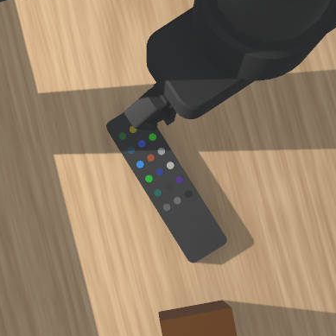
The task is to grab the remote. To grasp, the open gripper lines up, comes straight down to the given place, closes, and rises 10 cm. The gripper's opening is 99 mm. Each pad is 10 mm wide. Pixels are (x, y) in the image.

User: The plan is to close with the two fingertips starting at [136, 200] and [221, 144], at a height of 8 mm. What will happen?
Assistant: It's held firmly, and lifts cleanly.
